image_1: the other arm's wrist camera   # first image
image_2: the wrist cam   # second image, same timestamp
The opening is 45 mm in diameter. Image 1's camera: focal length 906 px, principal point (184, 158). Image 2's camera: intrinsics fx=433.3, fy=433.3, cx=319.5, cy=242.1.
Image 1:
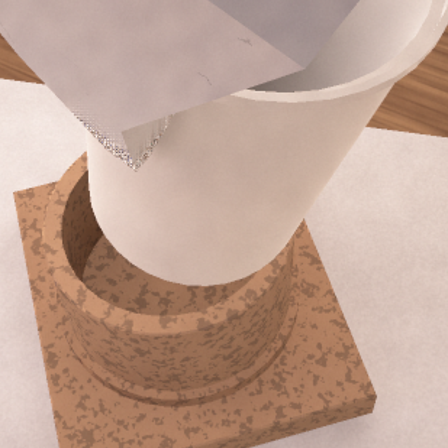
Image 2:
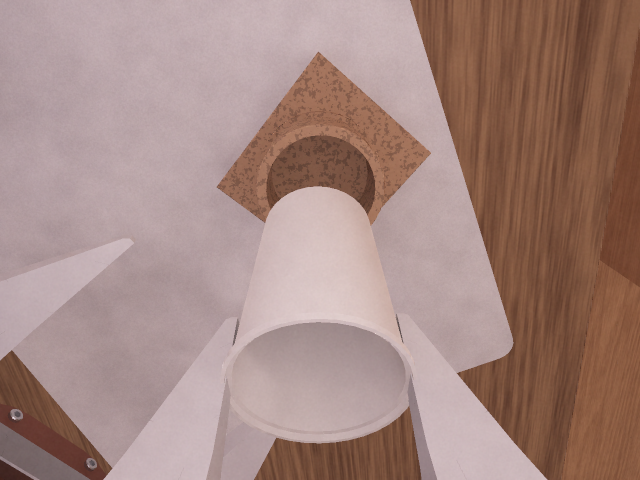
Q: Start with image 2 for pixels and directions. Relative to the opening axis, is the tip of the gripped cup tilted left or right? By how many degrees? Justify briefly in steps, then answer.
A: Tip at (317, 233)
50 mm back along its center line: (318, 334)
If it were straight, that would be at (320, 301)
The difference has a component of 3.6 px left
At about 3.68 px/mm, that's 3.6 / 3.68 = 1.0 mm
Its tail end leans asin(1.0 / 50) = 1° that way, so its tip points right
=> Right, 1 deg
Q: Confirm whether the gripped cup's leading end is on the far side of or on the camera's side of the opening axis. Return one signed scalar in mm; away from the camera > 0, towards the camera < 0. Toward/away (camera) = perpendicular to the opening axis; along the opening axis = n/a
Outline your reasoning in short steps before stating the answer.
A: Image 2: tip at (317, 233), opening at (320, 190)
Image 1: tip at (196, 185), opening at (167, 219)
Let g be the gap along the axis, d the offset away from image 2's camera, and s the offset to the right in image 2
s ≈ -2.2 mm
In image 2 it looks 15.7 mm out along the axis: 0.27 g + 0.96 d + 0.02 s = 15.7
In image 1 it looks 5.4 mm out along the axis: 0.54 g - 0.55 d + 0.64 s = 5.4
Solving: g = 22.8 mm, d = 10.0 mm
=> 10.0
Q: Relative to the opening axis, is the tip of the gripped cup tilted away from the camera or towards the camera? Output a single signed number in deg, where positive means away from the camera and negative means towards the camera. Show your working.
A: If it were straight, the gripped cup would be seen about 21° from end-on
It's seen about 34° from end-on
Its tail end leans 34 - 21 = 13° away from the camera, so its tip points towards the camera
=> -13
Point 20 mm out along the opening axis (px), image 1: (159, 163)
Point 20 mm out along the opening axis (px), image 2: (321, 205)
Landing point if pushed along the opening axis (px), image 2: (316, 214)
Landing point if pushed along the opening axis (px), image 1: (202, 247)
